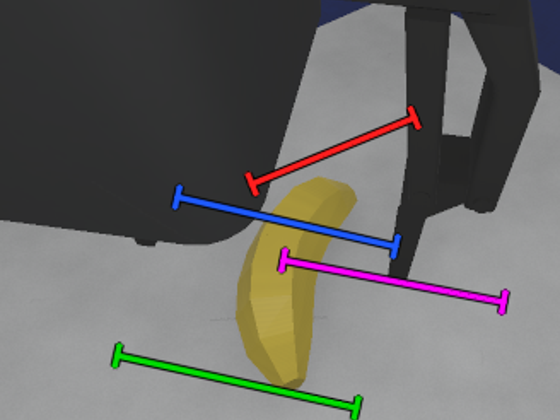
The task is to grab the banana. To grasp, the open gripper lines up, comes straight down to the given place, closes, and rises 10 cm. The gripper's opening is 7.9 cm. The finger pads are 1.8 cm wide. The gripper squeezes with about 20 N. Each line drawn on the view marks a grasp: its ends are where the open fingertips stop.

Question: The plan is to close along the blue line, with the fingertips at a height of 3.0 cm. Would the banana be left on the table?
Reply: Yes.
